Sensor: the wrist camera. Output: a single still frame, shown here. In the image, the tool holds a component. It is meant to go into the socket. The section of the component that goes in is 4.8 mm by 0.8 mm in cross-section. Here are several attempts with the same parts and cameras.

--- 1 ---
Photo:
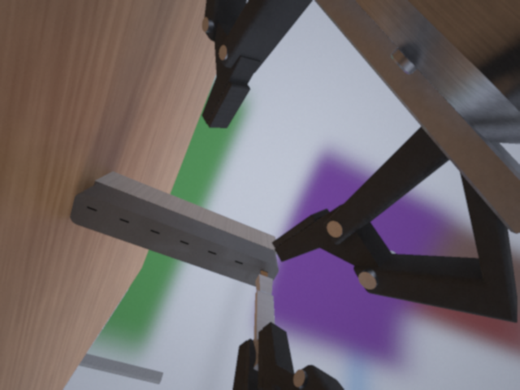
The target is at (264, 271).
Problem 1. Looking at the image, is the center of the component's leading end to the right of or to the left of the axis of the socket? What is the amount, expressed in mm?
0.1 mm left
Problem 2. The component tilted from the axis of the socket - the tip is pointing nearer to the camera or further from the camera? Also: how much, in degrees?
3° nearer
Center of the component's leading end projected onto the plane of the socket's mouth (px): (263, 271)
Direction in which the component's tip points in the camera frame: [0.00, -0.41, 0.91]

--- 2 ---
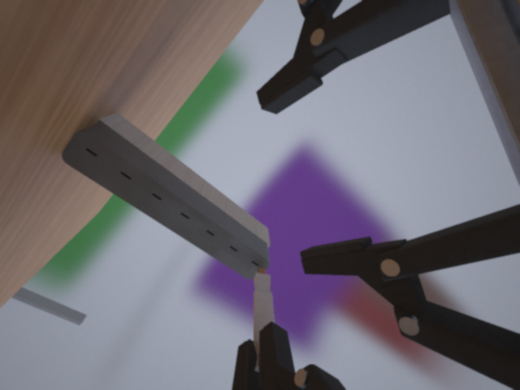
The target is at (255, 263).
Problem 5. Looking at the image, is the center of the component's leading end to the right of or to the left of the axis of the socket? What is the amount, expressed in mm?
3.8 mm right
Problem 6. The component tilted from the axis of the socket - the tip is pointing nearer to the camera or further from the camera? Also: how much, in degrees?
0°
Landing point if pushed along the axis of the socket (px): (261, 268)
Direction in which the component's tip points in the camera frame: [-0.03, -0.46, 0.89]

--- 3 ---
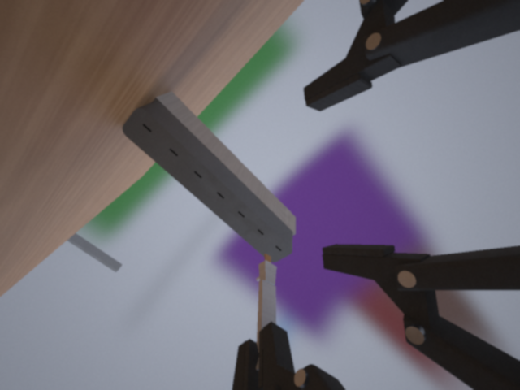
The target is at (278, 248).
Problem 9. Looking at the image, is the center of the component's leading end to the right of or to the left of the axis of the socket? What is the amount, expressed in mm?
6.1 mm left
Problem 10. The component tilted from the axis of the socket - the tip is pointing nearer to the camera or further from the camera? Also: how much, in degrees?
9° nearer
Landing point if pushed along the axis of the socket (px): (269, 240)
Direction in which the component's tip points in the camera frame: [0.02, -0.65, 0.76]

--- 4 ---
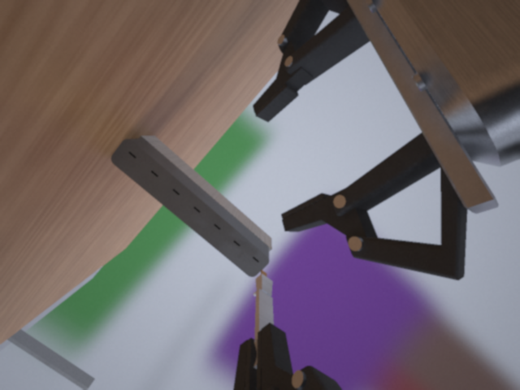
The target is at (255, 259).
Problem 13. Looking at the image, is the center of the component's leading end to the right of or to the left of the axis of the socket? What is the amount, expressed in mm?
5.7 mm right
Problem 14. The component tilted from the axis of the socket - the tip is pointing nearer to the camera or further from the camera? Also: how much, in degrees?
10° nearer
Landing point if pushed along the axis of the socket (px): (264, 260)
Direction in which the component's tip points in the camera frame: [0.00, -0.41, 0.91]
